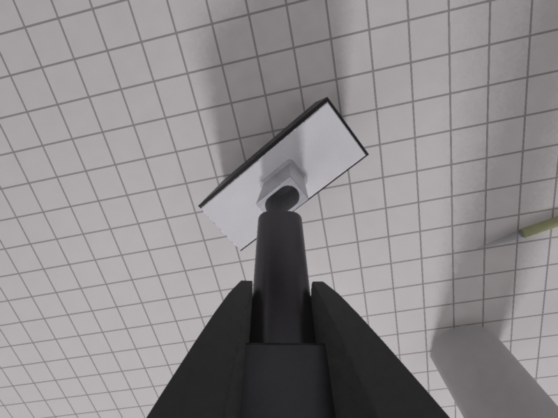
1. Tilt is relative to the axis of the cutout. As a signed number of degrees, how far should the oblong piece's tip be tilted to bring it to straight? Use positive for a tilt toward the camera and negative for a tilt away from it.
-20°

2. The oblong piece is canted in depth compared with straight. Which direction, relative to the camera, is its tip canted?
Toward the camera

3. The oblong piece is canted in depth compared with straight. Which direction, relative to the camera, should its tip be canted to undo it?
Away from the camera

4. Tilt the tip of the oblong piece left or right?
Right

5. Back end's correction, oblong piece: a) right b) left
b

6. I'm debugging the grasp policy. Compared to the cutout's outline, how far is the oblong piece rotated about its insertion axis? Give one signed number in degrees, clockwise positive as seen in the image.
42°

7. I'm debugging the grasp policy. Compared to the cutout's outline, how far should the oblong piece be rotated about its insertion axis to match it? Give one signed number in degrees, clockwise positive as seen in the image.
-42°

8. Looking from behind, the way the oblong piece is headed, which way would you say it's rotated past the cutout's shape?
Clockwise.
